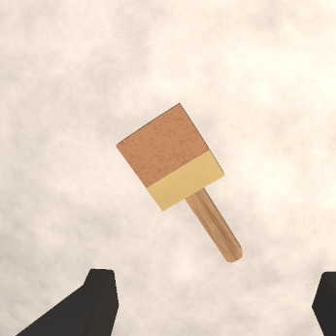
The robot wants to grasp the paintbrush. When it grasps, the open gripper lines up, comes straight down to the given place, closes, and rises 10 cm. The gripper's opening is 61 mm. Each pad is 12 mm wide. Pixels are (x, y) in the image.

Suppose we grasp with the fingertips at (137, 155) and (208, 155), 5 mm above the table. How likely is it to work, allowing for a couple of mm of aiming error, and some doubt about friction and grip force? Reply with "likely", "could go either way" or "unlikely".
unlikely
